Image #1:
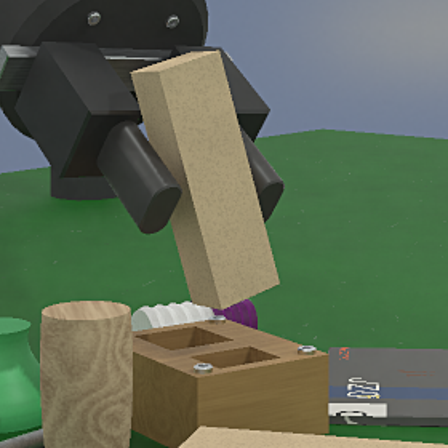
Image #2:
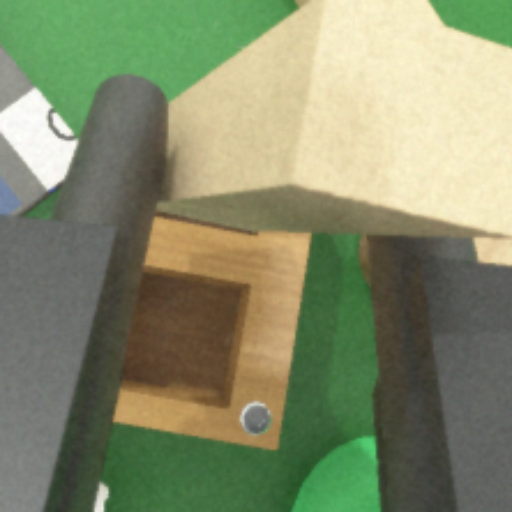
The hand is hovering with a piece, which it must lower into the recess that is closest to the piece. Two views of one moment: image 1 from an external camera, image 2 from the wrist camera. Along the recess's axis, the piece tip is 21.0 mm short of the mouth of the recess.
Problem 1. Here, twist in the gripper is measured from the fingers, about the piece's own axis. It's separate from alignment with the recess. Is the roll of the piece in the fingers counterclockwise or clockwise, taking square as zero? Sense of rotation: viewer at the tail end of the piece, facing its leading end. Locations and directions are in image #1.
Clockwise
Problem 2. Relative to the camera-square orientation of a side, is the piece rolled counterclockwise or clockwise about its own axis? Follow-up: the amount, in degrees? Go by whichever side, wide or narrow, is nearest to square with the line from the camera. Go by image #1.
30° counterclockwise
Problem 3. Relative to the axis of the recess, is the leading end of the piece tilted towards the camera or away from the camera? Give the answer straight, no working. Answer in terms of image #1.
Away
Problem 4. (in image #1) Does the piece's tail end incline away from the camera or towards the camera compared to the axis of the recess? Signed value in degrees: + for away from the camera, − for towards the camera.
-4
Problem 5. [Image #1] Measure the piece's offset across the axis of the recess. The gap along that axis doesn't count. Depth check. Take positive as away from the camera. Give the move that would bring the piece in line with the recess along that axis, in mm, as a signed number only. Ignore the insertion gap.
-2.6
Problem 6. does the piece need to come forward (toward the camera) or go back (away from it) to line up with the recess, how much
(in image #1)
forward, 2.6 mm
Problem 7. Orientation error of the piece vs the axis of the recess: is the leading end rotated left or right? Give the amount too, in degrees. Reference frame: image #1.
14° right
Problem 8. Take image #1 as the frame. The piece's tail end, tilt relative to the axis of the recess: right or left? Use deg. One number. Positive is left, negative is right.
14
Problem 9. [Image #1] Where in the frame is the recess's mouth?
[235, 357]
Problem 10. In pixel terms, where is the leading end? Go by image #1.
[236, 294]
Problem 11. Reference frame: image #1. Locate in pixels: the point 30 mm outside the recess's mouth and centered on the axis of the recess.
[235, 269]
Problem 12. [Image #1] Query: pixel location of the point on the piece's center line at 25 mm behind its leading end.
[217, 224]
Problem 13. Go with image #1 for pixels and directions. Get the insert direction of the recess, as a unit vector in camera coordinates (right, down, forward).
[0.00, 1.00, 0.06]
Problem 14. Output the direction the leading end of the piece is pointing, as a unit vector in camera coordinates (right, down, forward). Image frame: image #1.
[0.24, 0.96, 0.14]
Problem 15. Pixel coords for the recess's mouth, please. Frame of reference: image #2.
[211, 183]
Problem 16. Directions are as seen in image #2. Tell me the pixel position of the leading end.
[204, 172]
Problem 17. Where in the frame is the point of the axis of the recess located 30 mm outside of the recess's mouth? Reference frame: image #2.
[217, 154]
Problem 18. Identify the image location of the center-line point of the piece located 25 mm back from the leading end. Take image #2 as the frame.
[243, 162]
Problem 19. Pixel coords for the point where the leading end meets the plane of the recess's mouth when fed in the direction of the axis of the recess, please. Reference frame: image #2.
[201, 190]
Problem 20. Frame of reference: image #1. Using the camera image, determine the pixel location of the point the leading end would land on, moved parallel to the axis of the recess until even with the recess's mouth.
[236, 355]
